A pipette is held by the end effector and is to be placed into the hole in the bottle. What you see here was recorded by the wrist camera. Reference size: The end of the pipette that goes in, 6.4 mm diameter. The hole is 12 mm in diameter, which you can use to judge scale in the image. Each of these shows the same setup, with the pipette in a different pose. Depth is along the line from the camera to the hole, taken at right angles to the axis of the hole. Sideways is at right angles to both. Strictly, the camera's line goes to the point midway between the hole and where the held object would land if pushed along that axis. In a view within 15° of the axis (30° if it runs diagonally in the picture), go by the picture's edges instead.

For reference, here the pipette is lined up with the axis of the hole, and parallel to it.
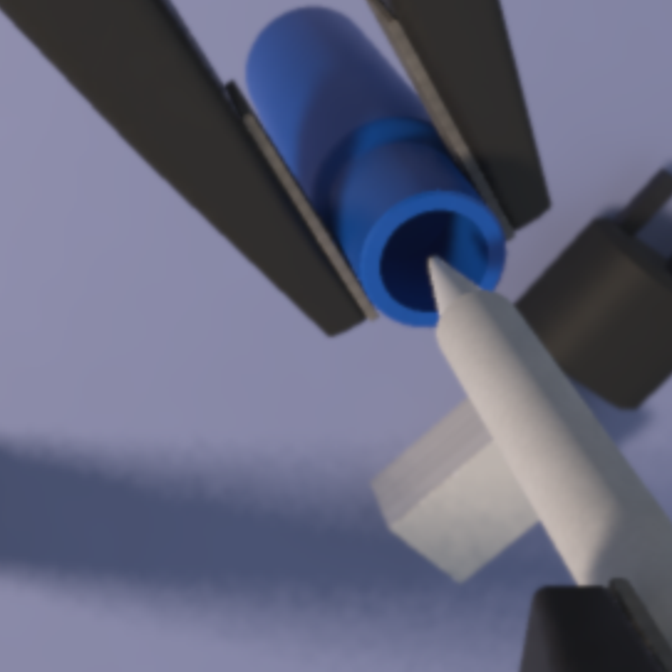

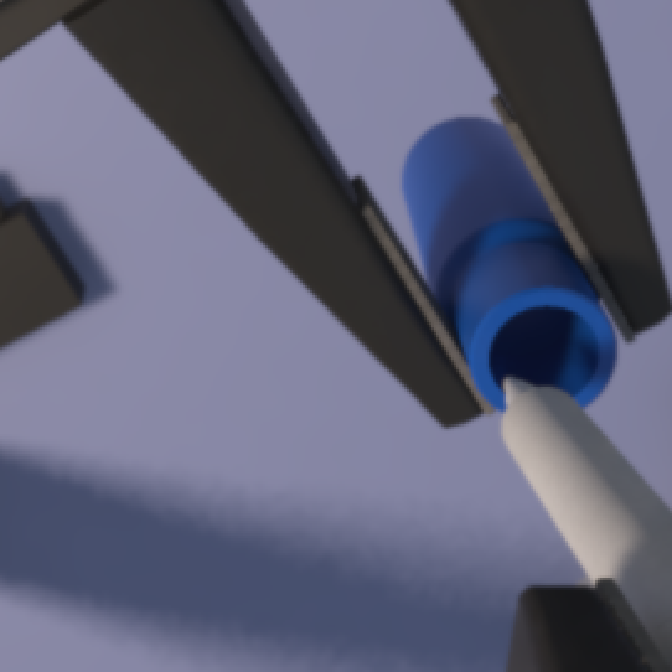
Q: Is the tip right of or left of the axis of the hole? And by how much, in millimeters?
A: left, 4.4 mm

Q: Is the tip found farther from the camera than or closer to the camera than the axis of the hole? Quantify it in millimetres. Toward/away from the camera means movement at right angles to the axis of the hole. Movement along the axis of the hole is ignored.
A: farther, 1.4 mm

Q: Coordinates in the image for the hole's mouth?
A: [543, 356]

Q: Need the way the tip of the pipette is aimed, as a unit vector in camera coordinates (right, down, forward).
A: [0.10, -0.26, 0.96]

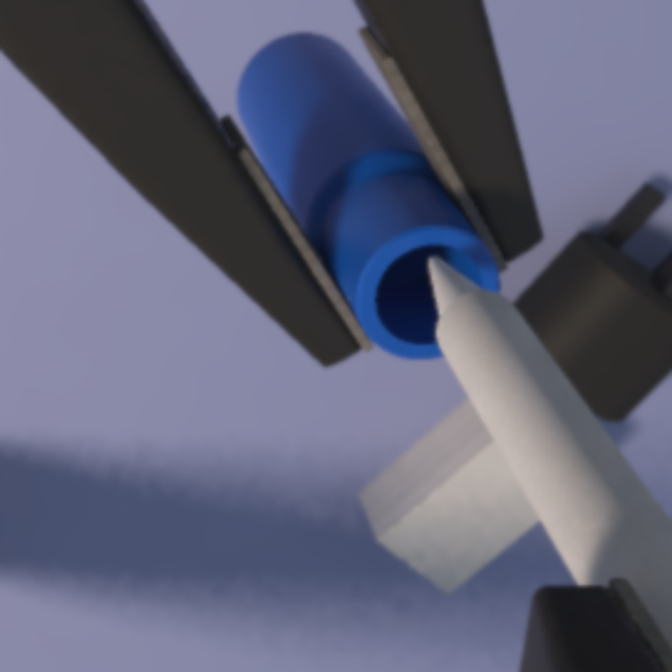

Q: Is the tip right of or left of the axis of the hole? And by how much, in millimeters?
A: right, 0.2 mm

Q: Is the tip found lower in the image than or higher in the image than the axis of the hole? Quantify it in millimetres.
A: higher, 3.9 mm

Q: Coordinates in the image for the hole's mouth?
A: [428, 295]

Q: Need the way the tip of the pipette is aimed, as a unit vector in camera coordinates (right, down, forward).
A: [-0.02, -0.44, 0.90]

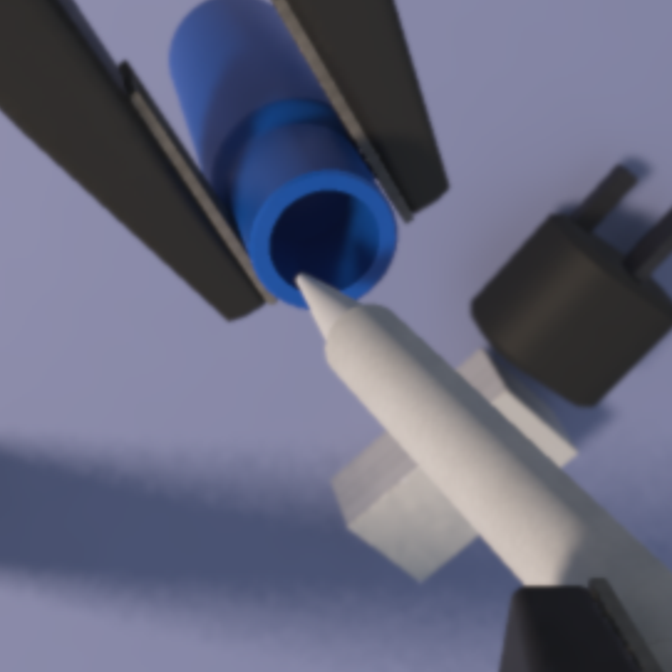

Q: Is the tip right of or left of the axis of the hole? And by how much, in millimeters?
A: left, 3.7 mm

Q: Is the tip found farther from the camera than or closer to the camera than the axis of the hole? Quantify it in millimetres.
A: farther, 2.6 mm

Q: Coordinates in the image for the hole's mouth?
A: [324, 242]

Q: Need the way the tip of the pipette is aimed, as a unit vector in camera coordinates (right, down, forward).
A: [-0.20, -0.42, 0.89]

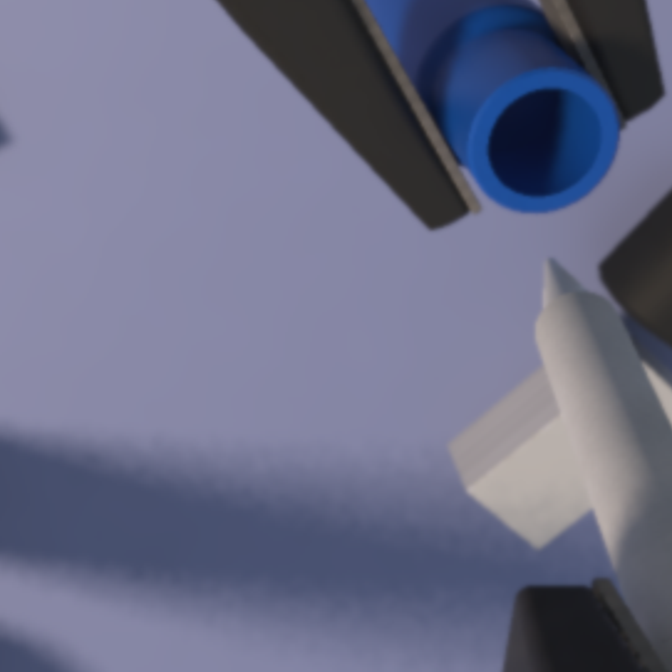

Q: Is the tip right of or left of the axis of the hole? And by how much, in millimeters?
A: right, 1.8 mm

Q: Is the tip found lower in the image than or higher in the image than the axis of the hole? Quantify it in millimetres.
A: lower, 12.8 mm

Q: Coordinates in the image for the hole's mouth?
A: [544, 143]

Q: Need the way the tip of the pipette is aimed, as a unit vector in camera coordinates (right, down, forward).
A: [0.13, -0.44, 0.89]

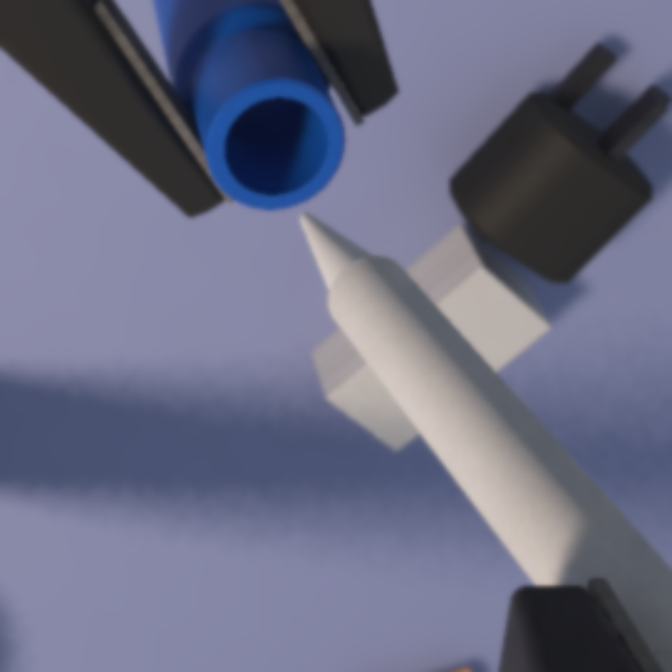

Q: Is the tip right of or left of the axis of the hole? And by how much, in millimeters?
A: right, 0.4 mm

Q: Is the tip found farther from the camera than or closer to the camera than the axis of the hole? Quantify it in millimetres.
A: farther, 2.1 mm

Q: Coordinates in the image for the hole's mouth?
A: [276, 147]

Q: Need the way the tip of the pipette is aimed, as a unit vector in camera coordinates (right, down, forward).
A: [-0.20, -0.51, 0.84]

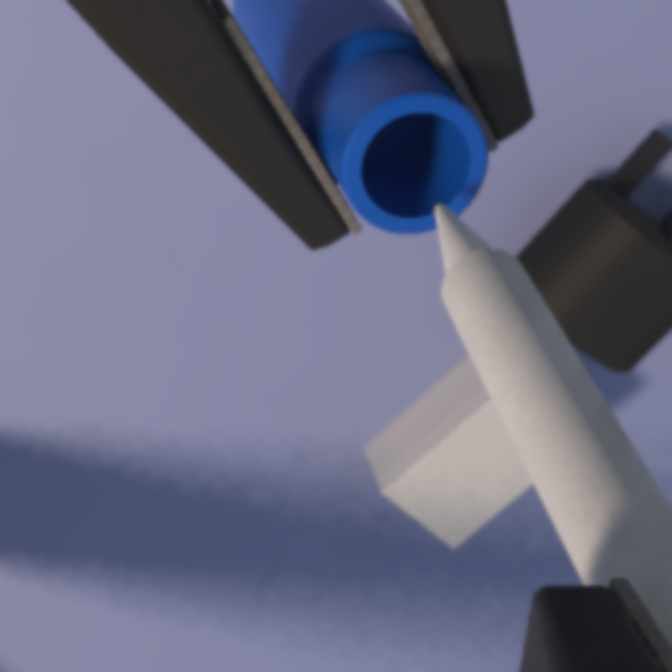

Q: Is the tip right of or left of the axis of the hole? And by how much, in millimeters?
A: right, 1.9 mm

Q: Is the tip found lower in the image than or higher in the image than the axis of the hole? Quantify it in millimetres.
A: lower, 3.3 mm

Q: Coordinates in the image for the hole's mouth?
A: [415, 166]

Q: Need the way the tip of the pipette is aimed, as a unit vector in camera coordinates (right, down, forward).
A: [-0.02, -0.52, 0.85]

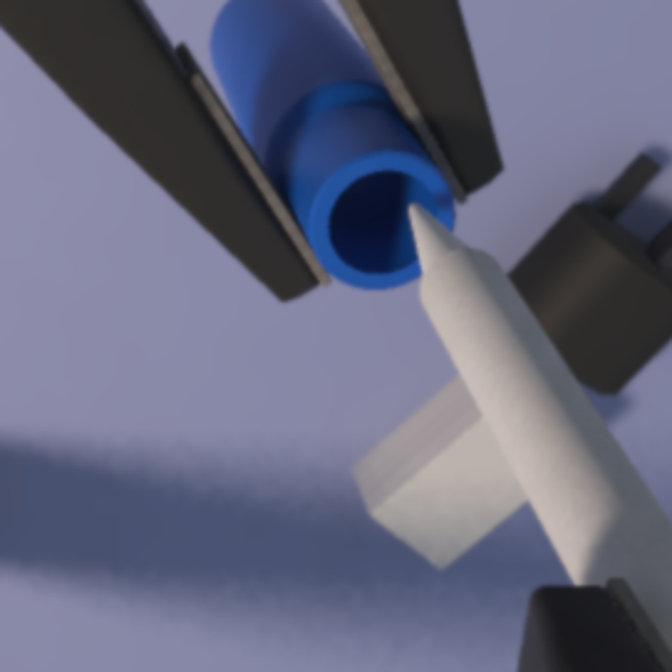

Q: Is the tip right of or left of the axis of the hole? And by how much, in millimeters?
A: right, 2.9 mm

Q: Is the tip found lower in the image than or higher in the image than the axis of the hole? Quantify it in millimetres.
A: higher, 2.2 mm

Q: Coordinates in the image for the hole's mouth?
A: [382, 223]

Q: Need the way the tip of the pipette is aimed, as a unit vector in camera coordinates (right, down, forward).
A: [-0.06, -0.52, 0.85]
